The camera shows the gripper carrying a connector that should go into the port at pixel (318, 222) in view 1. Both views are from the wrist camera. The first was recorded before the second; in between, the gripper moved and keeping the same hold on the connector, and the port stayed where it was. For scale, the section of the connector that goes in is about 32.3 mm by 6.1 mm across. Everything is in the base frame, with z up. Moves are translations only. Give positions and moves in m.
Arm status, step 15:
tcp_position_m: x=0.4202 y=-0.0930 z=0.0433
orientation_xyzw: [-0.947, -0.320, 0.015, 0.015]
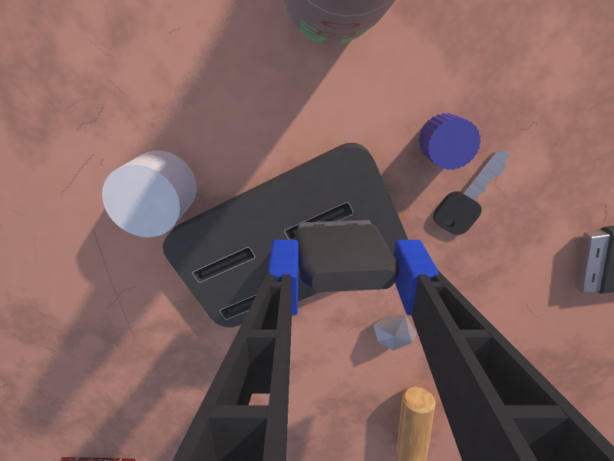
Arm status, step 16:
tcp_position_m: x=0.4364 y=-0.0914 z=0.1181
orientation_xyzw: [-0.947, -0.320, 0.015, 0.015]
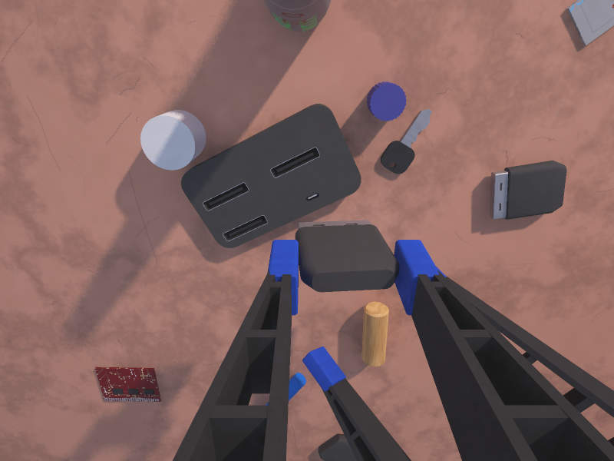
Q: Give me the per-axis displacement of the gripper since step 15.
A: x=0.0162 y=0.0016 z=0.0748

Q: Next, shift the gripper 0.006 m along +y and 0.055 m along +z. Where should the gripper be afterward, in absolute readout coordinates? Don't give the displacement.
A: x=0.4364 y=-0.0854 z=0.1731
